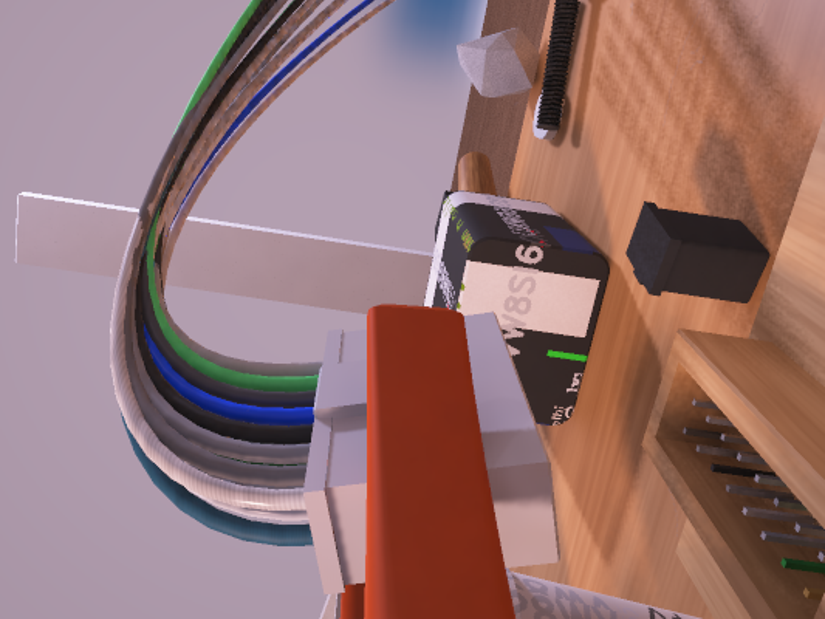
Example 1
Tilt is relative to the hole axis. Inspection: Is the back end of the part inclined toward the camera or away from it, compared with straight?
The back end is inclined 11° away from the camera.
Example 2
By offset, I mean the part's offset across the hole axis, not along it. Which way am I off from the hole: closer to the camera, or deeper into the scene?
Deeper into the scene.
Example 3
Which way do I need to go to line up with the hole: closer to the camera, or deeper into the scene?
Closer to the camera.
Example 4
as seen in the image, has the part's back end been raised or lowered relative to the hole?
it's been lowered.
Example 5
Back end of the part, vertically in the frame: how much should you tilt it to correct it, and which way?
15°, up
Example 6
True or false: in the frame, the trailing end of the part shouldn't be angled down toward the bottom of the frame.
True
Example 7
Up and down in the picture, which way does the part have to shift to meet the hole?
Down
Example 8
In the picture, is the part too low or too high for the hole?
It's too high in the picture.
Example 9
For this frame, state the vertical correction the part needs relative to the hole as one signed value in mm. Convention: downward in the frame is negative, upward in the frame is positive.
-4.0 mm
